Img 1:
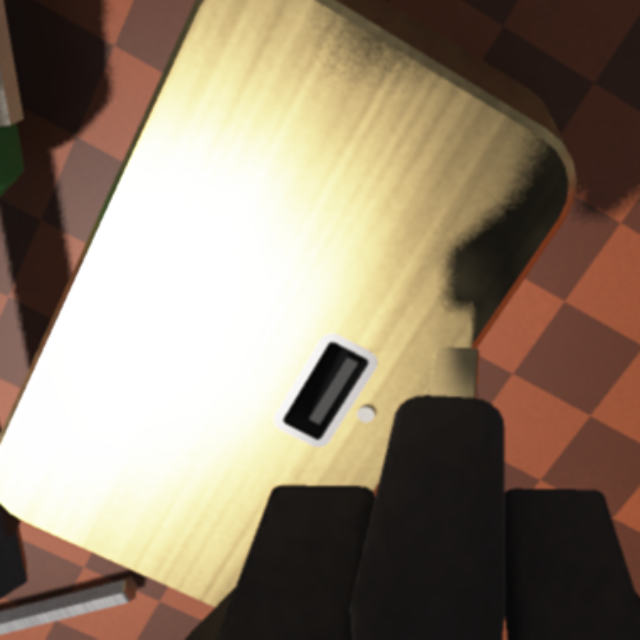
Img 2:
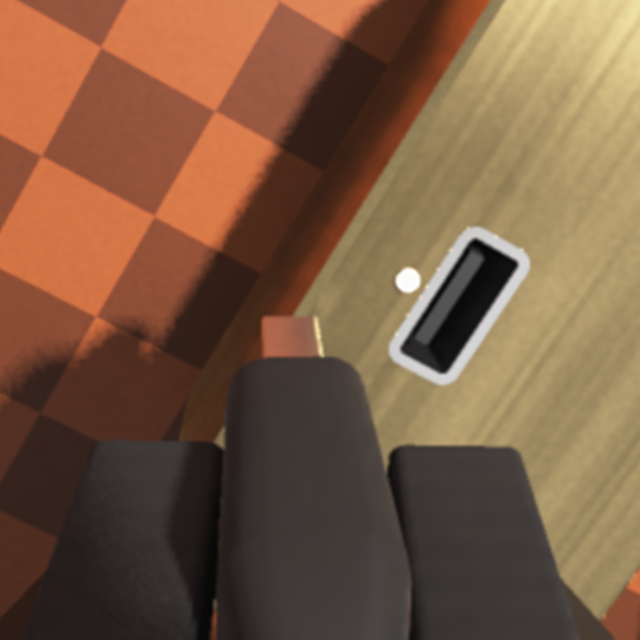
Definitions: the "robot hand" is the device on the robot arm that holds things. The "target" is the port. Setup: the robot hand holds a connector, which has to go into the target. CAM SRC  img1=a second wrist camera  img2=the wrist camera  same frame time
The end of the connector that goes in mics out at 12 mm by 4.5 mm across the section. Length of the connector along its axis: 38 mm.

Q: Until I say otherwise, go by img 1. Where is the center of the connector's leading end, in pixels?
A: [456, 396]

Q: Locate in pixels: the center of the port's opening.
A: [324, 391]

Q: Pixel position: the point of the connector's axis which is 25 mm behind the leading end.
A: [435, 587]

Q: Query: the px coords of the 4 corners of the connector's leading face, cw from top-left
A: [435, 345], [479, 347], [475, 445], [434, 443]

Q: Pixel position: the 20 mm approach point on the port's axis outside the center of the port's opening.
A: [282, 510]

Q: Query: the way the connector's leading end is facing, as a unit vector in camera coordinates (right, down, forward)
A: [0.06, -0.37, 0.93]

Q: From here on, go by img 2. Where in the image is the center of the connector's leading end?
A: [288, 383]

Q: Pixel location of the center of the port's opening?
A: [458, 307]

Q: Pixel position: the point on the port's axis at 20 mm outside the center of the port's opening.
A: [509, 427]

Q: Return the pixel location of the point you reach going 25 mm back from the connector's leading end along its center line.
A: [305, 586]

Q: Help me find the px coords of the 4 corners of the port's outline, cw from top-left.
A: [472, 235], [521, 262], [445, 376], [397, 351]

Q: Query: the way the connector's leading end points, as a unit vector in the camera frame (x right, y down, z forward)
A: [-0.08, -0.21, 0.98]

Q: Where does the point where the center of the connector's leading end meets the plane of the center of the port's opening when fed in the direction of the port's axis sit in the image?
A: [288, 348]

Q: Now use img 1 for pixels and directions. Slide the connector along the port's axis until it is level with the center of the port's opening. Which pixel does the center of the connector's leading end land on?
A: [457, 365]

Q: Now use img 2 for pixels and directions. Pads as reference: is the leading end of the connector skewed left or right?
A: Left

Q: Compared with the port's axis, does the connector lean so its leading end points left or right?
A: Left

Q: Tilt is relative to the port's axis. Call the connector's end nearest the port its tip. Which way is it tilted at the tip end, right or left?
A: left

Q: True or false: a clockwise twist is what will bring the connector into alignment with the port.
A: True

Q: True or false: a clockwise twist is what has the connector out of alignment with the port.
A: False

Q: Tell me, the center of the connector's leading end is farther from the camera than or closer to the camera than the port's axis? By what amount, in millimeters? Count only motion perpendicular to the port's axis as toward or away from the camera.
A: Farther, 0.6 mm

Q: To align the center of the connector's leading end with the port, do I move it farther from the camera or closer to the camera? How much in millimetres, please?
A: Closer, 0.6 mm
